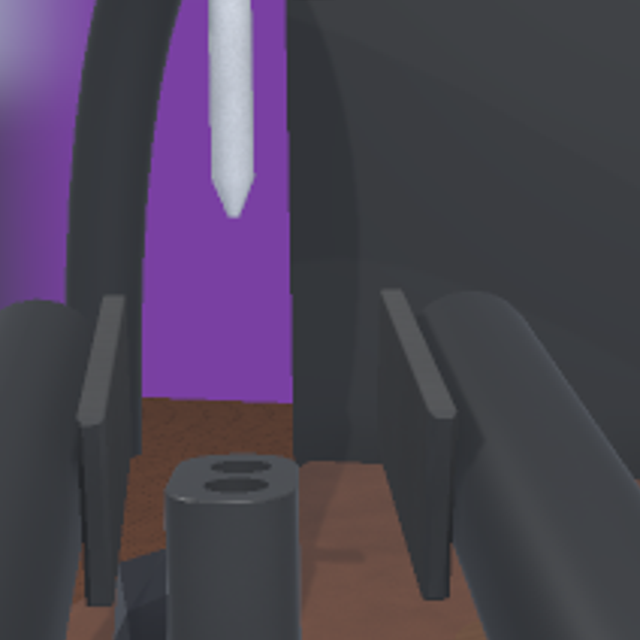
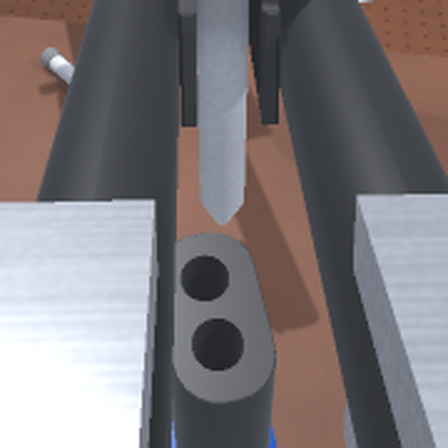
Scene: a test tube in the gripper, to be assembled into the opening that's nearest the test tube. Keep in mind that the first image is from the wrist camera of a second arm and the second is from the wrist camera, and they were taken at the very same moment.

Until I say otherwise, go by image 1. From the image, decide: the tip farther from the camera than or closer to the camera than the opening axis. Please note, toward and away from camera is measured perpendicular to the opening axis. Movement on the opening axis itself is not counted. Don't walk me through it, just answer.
farther

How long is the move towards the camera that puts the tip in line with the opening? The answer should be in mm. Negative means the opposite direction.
1.8

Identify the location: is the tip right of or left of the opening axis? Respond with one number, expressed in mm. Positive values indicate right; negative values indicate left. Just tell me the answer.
-0.4

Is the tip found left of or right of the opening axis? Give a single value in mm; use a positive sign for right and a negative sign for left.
-0.4

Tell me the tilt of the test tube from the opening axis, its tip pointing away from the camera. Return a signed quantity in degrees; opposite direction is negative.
0

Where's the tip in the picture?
(233, 216)

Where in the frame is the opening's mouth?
(240, 466)

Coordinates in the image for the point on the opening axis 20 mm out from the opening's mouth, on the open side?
(238, 364)

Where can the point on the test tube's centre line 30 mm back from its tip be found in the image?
(230, 61)

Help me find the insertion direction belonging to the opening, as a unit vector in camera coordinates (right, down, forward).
[0.02, 1.00, 0.05]

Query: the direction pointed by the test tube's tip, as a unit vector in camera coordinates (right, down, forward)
[0.02, 1.00, 0.06]

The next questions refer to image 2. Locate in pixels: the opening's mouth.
(217, 343)

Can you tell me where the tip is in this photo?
(222, 220)

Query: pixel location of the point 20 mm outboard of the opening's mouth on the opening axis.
(217, 295)

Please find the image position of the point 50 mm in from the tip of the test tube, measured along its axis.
(222, 26)

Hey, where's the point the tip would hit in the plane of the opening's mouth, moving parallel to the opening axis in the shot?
(221, 351)

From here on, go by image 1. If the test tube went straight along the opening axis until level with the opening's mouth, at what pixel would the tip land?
(238, 464)
